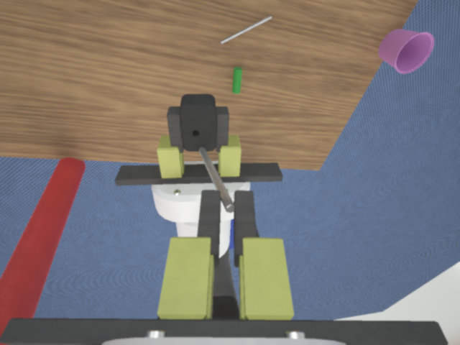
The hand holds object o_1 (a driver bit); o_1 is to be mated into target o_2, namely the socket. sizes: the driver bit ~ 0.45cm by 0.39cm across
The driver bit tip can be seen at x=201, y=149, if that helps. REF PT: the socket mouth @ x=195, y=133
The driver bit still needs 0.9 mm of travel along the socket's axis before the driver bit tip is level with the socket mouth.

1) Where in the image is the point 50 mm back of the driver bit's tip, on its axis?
x=218, y=183
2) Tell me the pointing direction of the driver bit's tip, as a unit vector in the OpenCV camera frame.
[-0.26, -0.41, 0.87]
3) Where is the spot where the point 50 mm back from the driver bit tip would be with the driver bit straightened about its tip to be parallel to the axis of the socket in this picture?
x=201, y=206
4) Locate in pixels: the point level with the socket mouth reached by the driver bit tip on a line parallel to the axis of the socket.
x=201, y=149
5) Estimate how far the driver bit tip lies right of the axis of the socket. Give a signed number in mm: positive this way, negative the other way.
4.3
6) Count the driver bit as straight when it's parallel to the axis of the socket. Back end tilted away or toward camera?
toward
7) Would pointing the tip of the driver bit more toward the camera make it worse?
No
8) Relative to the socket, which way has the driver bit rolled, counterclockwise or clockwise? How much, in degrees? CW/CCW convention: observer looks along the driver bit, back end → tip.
Unclear from this view: somewhere between 32 degrees clockwise and 8 degrees counterclockwise. I'd look again from closer, or from another side.
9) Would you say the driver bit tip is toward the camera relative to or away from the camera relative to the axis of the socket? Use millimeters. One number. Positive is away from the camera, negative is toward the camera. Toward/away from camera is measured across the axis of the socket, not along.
12.2
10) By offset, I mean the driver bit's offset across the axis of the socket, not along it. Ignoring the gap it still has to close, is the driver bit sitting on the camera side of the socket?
No
